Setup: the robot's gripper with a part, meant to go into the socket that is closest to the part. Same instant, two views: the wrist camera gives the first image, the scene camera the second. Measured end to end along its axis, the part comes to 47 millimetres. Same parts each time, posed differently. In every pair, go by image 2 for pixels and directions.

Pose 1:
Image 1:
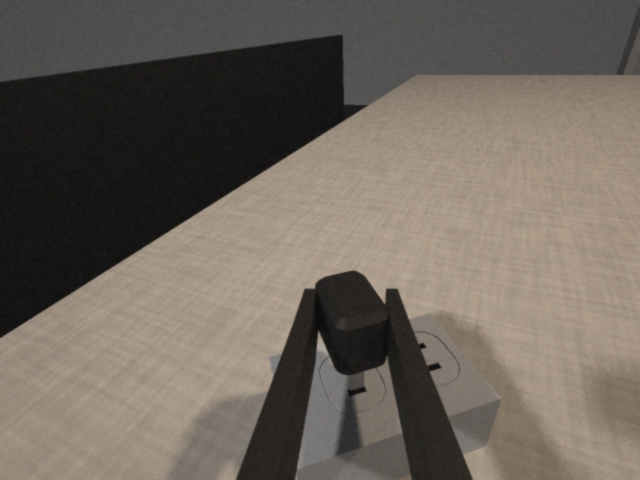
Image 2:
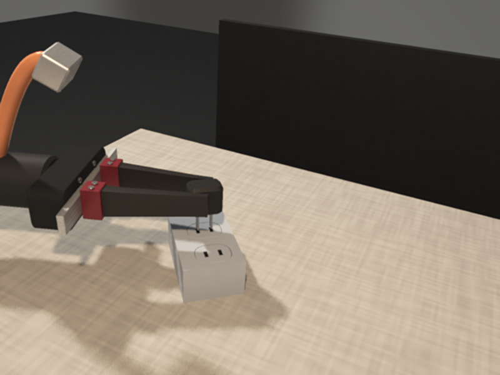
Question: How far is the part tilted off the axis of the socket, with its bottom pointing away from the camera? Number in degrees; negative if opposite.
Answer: 0

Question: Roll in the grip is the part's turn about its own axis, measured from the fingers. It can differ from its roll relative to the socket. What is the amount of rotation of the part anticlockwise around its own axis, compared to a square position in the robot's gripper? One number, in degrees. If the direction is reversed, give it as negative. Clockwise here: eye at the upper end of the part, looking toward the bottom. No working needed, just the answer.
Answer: +21

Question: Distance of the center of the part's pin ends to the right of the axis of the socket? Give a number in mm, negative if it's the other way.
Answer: -0.3

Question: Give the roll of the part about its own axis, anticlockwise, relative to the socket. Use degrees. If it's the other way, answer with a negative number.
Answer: 0

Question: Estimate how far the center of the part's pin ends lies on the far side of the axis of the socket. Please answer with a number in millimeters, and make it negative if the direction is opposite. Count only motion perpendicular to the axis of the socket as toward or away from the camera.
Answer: +0.2
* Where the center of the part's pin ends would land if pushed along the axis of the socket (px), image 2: (204, 230)
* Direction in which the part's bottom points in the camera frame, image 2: [-0.06, 0.88, 0.48]

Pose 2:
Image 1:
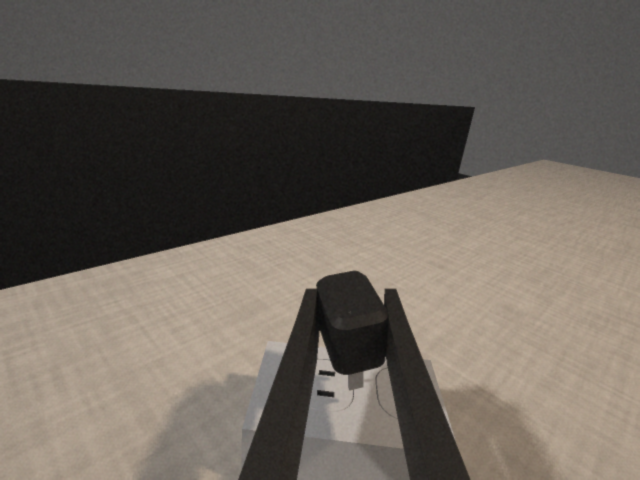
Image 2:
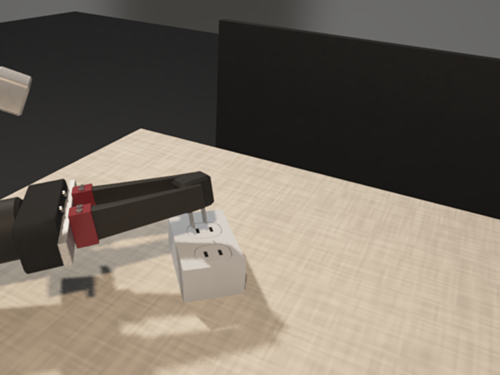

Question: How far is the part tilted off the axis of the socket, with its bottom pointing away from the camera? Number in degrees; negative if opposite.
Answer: -6

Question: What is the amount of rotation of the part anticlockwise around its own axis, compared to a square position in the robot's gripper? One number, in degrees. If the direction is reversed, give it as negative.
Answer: +18

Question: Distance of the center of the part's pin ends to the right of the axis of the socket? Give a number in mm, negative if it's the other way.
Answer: -4.9

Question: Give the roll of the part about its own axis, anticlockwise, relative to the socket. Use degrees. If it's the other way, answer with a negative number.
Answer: +18

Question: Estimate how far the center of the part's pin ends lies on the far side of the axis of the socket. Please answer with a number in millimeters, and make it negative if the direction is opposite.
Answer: -11.2
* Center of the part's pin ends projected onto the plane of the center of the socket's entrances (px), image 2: (198, 237)
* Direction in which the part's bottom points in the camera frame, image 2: [0.11, 0.92, 0.39]
